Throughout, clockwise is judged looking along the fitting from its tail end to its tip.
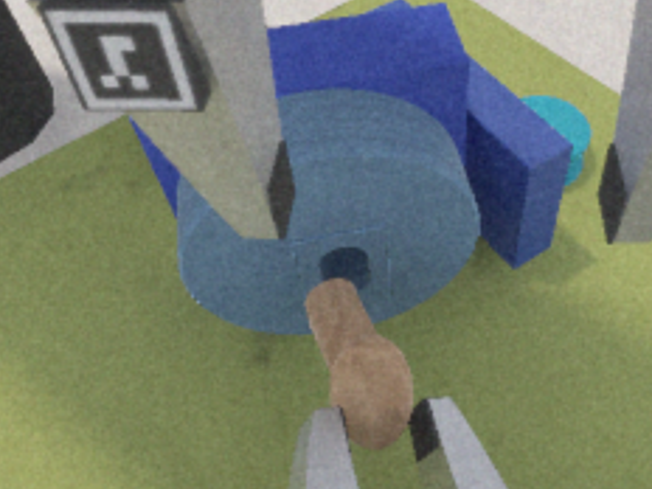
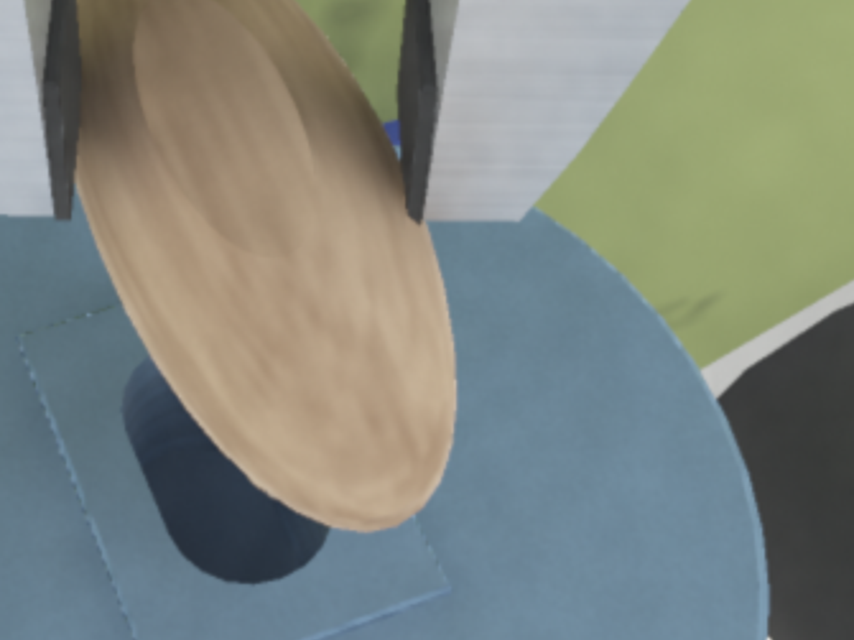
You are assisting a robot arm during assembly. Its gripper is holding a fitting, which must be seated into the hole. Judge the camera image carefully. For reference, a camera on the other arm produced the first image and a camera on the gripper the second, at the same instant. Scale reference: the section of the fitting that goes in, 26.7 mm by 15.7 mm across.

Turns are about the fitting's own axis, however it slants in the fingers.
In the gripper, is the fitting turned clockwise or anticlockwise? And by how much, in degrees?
22° anticlockwise
